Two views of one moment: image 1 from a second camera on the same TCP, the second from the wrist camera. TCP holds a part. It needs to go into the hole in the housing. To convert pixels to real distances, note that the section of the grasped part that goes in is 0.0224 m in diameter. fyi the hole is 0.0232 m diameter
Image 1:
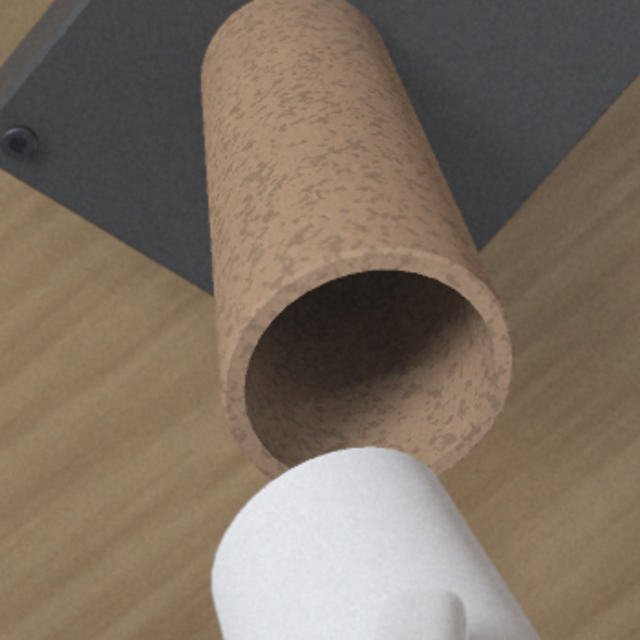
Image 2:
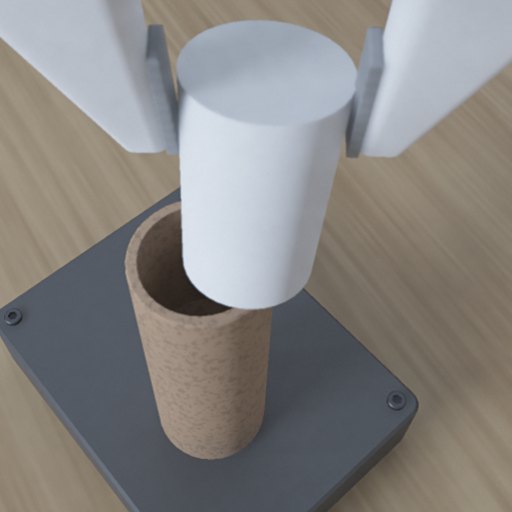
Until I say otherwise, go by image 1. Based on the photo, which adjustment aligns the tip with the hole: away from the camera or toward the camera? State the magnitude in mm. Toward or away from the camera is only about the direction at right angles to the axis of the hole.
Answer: Toward, 8.3 mm
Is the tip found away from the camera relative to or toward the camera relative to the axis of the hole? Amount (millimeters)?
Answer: Away, 8.3 mm
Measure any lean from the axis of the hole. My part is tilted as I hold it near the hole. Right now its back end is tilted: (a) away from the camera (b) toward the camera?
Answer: a
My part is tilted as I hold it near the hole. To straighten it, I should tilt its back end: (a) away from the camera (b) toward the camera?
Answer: b
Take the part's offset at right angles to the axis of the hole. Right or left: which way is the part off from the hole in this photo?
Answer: It's off to the left.
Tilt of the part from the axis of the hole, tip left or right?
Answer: Left
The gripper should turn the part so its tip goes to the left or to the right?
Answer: So the tip goes to the right.
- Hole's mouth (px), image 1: [372, 380]
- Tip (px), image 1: [334, 551]
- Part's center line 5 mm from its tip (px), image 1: [353, 593]
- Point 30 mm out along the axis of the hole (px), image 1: [435, 633]
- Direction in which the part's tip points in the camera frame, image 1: [-0.41, -0.36, 0.84]
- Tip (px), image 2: [248, 257]
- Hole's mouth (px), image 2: [200, 258]
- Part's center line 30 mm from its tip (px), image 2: [262, 112]
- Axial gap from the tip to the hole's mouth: 10.7 mm
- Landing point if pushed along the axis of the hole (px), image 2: [247, 288]
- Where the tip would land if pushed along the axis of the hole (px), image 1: [321, 469]
